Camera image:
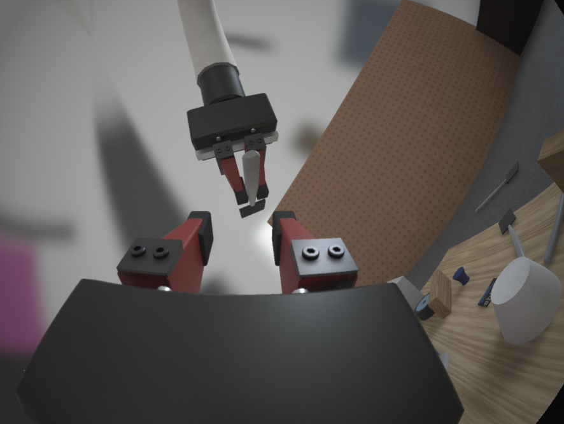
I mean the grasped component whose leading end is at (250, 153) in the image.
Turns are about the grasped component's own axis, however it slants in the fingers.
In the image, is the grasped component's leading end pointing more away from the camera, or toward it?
toward
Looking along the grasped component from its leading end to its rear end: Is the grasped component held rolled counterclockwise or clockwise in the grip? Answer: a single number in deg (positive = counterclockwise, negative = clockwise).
7
